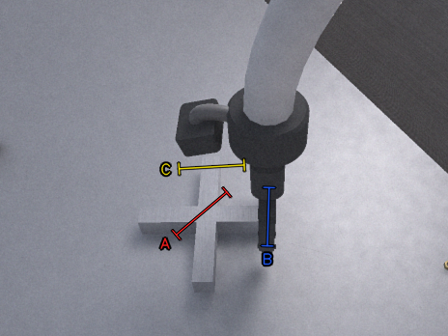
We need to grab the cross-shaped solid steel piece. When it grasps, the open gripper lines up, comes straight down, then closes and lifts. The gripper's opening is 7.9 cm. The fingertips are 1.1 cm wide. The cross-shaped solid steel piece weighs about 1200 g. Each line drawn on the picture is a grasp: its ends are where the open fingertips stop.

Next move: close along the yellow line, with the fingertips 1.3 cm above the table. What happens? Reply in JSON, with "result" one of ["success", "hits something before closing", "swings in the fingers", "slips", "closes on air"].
{"result": "swings in the fingers"}
